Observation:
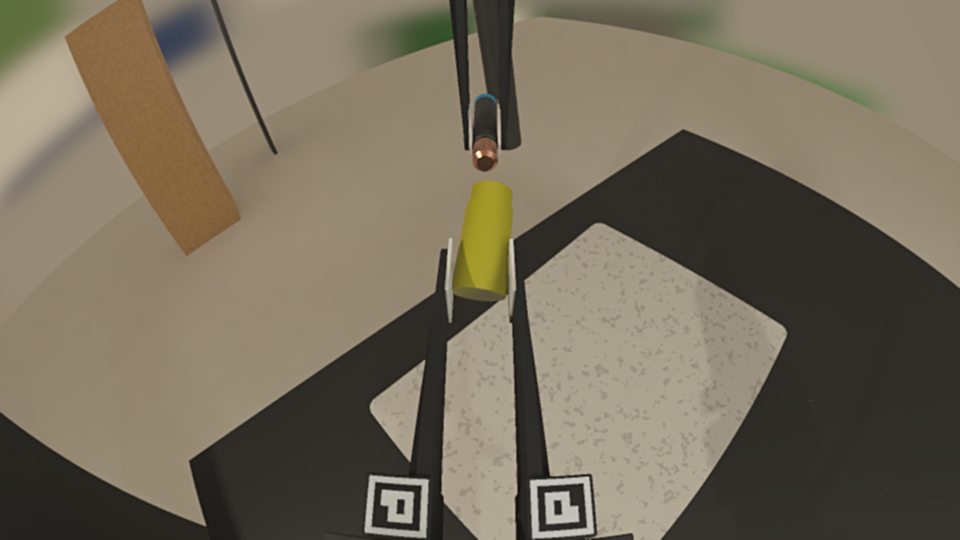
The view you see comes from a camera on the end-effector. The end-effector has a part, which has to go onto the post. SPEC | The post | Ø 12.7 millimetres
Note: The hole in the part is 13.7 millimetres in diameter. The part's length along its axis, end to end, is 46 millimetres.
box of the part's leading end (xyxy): [471, 180, 512, 199]
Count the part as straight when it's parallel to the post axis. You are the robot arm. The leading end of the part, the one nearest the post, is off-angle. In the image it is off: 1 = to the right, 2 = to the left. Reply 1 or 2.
1
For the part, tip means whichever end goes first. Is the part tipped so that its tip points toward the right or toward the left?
Its tip points toward the right.
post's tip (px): (485, 163)
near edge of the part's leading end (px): (490, 180)
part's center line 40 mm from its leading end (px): (480, 279)
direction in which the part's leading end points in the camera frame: [0.12, -0.95, 0.27]
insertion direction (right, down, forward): [0.00, -0.73, 0.68]
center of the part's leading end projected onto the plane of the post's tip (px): (491, 160)
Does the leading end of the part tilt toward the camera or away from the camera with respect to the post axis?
toward
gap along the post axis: 26 mm
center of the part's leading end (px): (492, 190)
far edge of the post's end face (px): (485, 170)
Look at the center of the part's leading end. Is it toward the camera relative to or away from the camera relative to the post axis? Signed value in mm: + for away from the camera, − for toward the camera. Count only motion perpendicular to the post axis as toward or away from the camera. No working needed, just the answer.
-2
